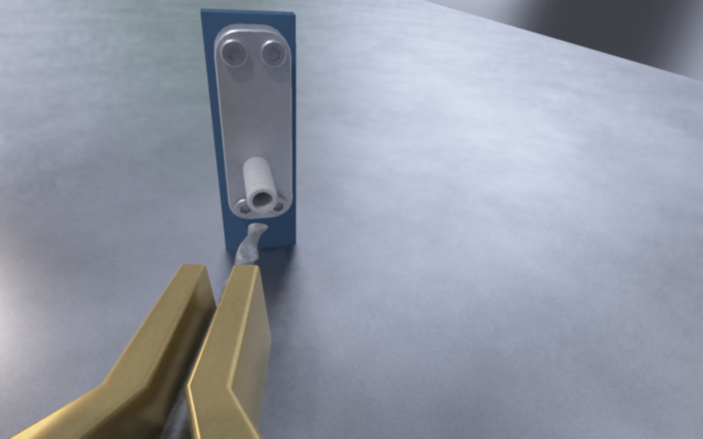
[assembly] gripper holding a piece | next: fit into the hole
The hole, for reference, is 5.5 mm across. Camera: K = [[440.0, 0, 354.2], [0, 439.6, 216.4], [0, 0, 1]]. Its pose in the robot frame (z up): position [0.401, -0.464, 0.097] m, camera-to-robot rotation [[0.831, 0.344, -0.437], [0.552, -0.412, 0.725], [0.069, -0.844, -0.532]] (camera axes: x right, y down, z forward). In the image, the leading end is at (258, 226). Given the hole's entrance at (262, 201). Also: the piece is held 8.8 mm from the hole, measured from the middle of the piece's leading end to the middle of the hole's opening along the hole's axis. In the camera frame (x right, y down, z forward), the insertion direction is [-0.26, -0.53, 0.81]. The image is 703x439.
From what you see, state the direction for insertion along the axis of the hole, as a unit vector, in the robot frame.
[-0.75, 0.66, 0.00]

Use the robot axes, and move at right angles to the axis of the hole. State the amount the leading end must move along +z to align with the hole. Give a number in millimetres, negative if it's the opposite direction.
+2.3

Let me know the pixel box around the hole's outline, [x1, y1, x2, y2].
[252, 192, 272, 209]

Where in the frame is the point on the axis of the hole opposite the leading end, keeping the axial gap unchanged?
(265, 218)

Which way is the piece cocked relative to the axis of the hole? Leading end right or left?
Right

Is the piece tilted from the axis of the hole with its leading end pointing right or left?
Right

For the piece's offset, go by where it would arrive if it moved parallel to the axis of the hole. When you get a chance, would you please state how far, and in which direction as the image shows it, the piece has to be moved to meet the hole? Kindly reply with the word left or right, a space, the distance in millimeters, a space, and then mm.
right 2.2 mm

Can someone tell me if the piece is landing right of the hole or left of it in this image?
It's landing left of it.

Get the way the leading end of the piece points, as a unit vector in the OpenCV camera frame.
[0.03, -0.55, 0.83]

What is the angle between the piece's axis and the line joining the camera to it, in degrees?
37°

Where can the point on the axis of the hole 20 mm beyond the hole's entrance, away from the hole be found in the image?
(270, 244)

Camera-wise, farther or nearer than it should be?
Farther

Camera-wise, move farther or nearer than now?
Nearer

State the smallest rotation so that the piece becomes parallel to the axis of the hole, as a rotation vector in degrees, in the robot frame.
[-1, -1, 17]

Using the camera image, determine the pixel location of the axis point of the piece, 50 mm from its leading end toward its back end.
(190, 405)

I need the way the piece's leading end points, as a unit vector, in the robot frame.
[-0.53, 0.85, 0.03]

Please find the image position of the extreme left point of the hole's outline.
(252, 202)

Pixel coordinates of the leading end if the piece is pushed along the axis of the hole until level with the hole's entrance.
(255, 209)

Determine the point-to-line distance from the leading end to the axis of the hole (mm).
3.1 mm
